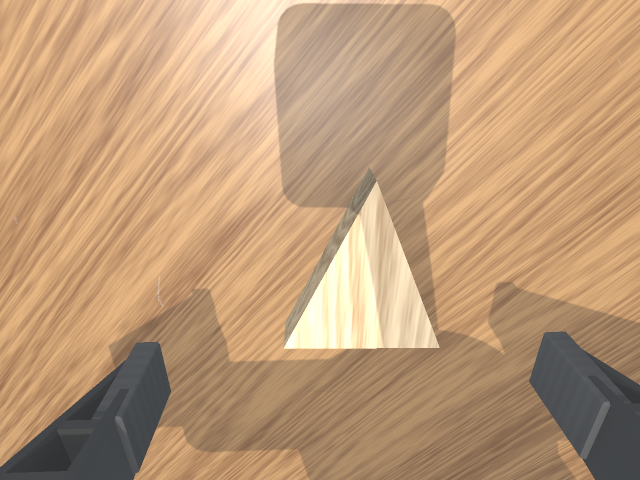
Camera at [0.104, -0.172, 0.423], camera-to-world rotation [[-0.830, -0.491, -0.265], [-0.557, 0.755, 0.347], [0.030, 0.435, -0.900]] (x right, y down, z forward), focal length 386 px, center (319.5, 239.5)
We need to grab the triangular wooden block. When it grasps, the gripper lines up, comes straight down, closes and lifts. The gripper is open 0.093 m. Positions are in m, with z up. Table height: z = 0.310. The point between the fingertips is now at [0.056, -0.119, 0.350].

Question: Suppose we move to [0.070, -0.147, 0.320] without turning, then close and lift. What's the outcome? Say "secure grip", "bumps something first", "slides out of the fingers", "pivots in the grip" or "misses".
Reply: secure grip

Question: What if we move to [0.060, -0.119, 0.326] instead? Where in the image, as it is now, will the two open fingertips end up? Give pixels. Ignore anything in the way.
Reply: [177, 304] and [484, 297]

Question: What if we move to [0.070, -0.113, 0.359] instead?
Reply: [82, 392] and [494, 380]

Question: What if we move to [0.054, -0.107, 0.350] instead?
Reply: [153, 399] and [506, 389]
